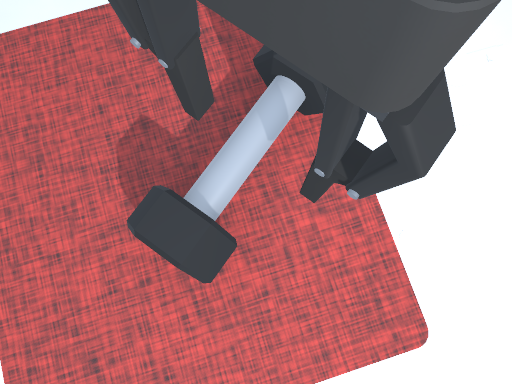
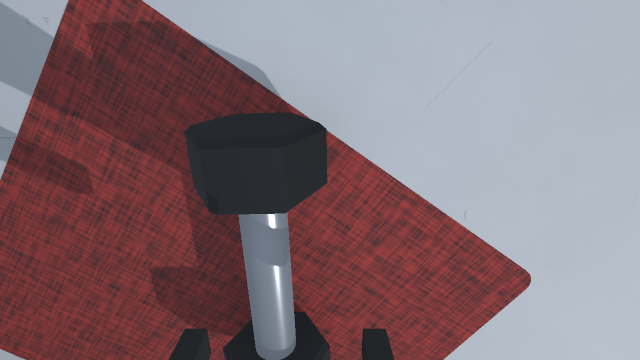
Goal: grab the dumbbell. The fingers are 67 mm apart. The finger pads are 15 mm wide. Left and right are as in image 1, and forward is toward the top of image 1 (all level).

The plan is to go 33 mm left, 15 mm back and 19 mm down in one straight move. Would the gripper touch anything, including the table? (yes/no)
no
